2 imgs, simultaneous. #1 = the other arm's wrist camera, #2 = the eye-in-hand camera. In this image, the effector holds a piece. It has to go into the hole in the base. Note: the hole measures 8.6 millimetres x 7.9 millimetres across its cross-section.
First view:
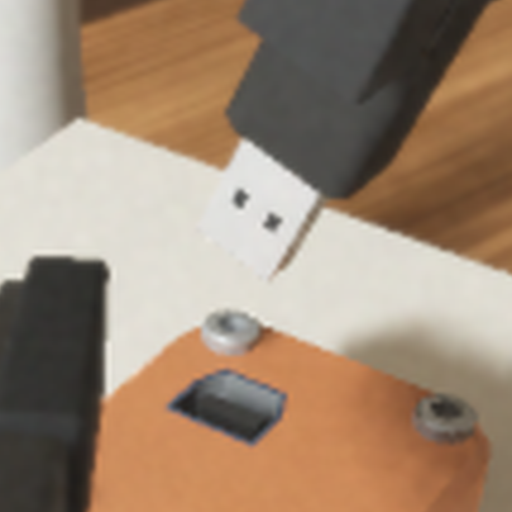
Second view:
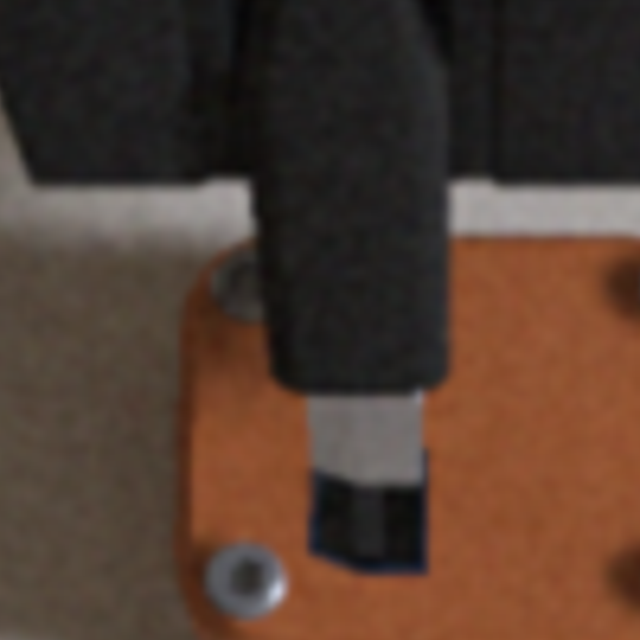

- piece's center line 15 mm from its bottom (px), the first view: (321, 114)
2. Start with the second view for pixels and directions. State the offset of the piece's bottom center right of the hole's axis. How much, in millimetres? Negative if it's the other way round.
0
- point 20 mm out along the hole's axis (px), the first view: (253, 226)
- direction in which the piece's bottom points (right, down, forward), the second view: [0.00, 0.52, 0.86]
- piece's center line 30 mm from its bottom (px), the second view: (349, 105)
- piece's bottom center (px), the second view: (368, 435)
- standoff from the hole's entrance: 18 mm
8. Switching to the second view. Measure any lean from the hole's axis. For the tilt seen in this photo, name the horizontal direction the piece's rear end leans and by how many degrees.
Left, 1.9°
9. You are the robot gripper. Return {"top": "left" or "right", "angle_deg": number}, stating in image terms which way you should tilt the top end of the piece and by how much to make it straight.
{"top": "right", "angle_deg": 1.9}
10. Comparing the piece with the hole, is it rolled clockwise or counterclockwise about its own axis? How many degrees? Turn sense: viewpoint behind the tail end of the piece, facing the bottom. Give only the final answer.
clockwise, 0.5°
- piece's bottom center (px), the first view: (251, 240)
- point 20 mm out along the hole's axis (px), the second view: (369, 427)
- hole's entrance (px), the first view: (232, 404)
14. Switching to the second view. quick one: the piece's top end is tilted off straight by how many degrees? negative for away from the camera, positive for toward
-18.9°
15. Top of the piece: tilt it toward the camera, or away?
Toward
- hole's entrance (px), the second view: (369, 511)
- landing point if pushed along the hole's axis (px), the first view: (232, 403)
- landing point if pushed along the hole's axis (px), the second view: (368, 511)
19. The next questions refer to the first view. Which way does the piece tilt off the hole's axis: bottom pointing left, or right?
left
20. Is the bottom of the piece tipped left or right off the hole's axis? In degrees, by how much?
left, 17.8°
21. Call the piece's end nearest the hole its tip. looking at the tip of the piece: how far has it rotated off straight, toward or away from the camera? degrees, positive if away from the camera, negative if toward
+6.7°
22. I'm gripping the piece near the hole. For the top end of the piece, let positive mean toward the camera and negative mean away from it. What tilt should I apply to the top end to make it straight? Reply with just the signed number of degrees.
-6.7
